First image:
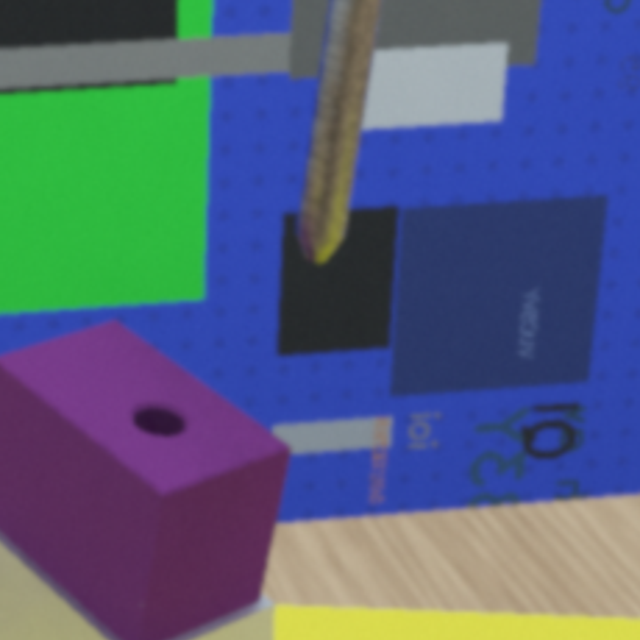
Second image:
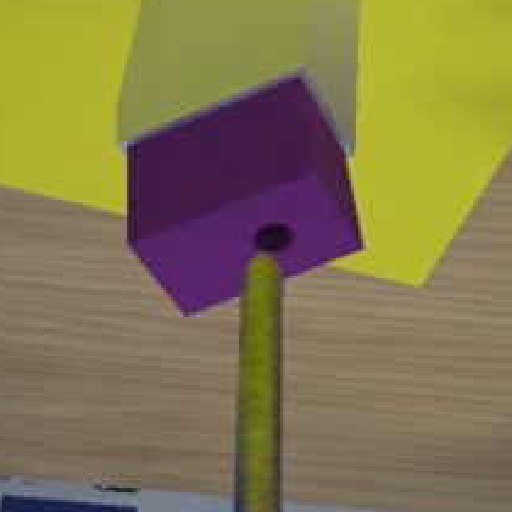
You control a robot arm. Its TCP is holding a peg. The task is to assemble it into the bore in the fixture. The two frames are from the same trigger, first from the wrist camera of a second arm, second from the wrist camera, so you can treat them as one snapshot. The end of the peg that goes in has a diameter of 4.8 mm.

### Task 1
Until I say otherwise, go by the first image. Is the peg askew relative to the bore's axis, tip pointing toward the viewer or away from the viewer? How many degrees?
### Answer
5 degrees toward
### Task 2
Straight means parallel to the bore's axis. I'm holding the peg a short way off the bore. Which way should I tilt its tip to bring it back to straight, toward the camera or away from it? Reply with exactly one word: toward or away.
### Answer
away
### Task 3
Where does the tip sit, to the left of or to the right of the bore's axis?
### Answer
right
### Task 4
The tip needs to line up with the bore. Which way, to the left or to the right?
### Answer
left
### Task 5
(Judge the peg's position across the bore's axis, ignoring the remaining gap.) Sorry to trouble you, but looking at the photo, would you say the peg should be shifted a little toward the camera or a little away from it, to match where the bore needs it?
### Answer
toward
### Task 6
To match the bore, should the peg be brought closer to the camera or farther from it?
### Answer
Closer
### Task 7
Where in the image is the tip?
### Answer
(316, 258)
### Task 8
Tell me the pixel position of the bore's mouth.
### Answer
(159, 418)
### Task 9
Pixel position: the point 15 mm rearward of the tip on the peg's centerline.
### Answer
(337, 117)
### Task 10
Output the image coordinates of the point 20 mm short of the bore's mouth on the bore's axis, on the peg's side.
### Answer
(188, 247)
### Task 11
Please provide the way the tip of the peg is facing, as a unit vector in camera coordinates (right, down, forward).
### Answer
[-0.05, 0.92, 0.39]
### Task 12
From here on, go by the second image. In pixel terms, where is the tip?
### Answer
(262, 258)
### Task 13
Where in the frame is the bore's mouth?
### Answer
(274, 240)
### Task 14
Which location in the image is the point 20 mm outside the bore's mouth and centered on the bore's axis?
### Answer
(288, 357)
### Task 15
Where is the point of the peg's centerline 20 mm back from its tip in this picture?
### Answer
(259, 398)
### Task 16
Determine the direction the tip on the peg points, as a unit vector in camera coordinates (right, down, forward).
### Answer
[0.00, -0.65, 0.76]
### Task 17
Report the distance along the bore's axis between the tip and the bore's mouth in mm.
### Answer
16.9 mm
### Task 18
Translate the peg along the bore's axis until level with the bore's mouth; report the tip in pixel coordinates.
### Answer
(251, 161)
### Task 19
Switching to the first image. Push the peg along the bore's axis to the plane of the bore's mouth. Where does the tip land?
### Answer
(287, 398)
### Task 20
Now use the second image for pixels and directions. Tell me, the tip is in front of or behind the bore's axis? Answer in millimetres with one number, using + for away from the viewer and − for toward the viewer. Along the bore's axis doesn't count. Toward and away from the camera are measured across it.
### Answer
-15.0
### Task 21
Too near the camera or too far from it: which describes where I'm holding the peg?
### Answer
Too near the camera.
